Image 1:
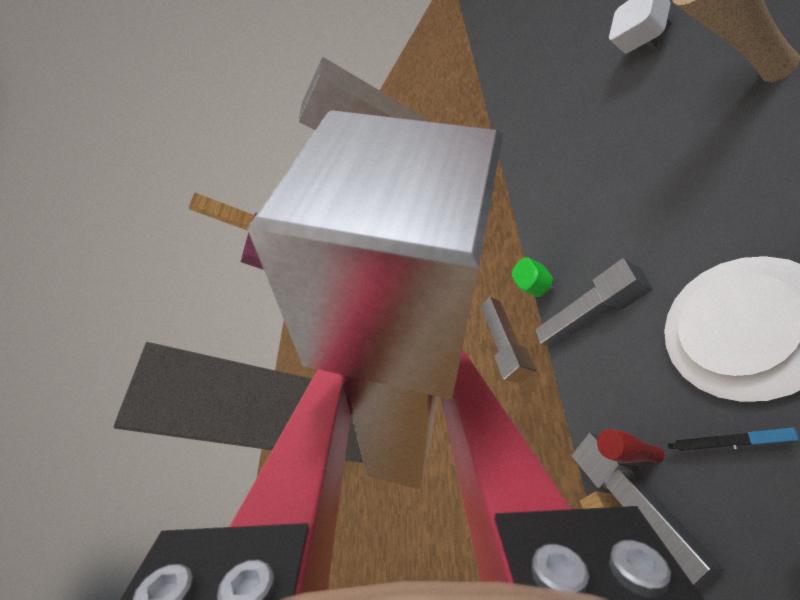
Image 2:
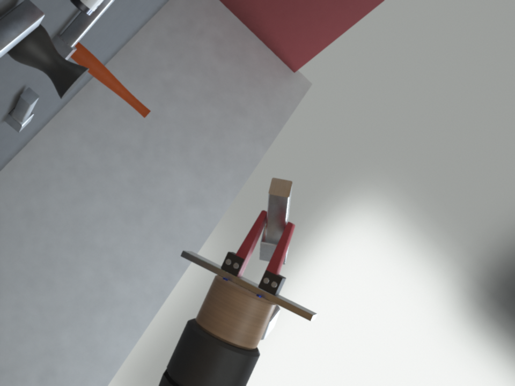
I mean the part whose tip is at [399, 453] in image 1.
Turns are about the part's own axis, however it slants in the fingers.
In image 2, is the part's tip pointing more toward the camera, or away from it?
toward
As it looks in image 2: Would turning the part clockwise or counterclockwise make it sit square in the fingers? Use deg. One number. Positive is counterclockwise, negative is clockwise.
-16.6
